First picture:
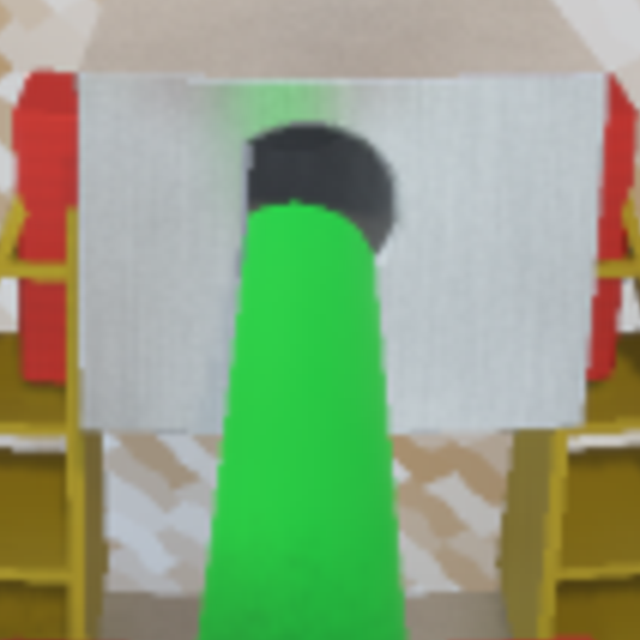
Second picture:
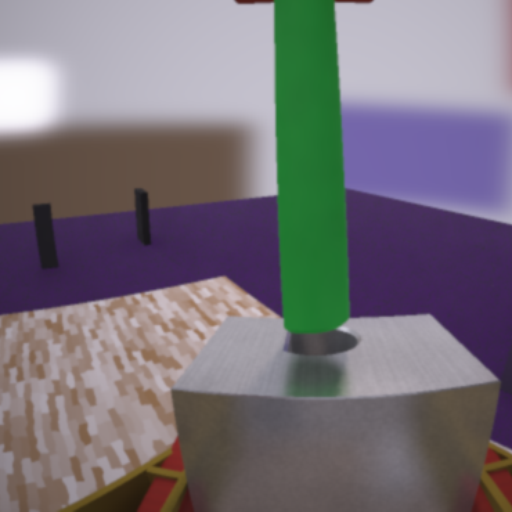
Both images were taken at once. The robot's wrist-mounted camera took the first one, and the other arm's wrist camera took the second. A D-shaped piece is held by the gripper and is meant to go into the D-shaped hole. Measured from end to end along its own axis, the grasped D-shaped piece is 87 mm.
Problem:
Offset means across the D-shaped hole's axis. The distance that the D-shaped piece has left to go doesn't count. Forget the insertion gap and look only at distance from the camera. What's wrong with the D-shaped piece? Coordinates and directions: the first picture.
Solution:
Too far from the camera.
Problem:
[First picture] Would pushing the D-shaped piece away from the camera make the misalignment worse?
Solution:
Yes
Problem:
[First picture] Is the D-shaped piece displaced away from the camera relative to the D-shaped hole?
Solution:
Yes
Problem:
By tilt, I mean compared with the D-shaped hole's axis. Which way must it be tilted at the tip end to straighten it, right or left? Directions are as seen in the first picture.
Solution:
left
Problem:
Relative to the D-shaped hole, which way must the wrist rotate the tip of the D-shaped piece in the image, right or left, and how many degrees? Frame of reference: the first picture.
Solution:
Left, 2 degrees
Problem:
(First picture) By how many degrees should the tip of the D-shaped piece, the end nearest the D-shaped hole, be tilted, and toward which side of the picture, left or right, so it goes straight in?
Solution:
2° to the left
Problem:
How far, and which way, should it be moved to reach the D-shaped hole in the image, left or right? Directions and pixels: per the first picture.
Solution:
1.5 mm right
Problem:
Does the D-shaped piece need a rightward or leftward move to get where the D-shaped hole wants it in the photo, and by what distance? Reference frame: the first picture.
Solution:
Rightward, 1.5 mm
